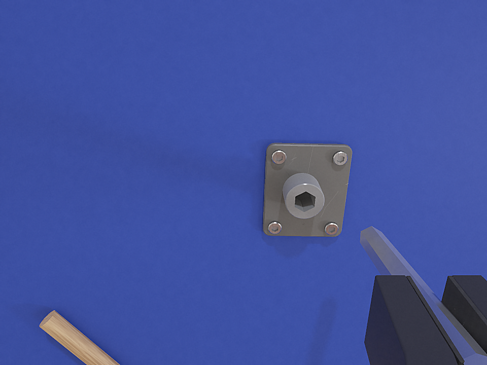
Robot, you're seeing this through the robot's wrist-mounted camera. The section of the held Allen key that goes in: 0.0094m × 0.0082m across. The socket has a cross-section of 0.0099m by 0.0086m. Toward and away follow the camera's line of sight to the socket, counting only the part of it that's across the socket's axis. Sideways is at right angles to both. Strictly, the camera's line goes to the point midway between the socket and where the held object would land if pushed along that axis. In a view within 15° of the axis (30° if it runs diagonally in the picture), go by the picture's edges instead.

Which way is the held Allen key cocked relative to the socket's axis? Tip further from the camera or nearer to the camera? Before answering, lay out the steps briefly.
Tip at (370, 236)
30 mm back along its center line: (393, 268)
If it were straight, that would be at (397, 283)
The difference has a component of 14.7 px nearer to the camera
At about 2.42 px/mm, that's 14.7 / 2.42 = 6.1 mm
Its rear end leans asin(6.1 / 30) = 12° that way, so its tip points further from the camera
Answer: Further
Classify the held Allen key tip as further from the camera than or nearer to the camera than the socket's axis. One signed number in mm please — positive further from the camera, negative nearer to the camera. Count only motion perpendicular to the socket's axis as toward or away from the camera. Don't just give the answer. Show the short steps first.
Tip at (370, 236), socket at (305, 201)
Gap along the axis ≈ 14.3 mm
Pushed straight in, it lands at (360, 219)
Its miss has a component of 38.0 px further from the camera
Scale that way ≈ 2.02 px/mm
Offset = 38.0 / 2.02 = 18.8 mm
Answer: 18.8
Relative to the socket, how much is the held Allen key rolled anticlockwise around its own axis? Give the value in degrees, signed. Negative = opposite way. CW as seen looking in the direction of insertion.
1
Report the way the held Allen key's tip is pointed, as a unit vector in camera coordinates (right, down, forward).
[0.06, -0.21, 0.98]
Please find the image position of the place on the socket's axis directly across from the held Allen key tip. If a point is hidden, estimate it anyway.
(310, 217)
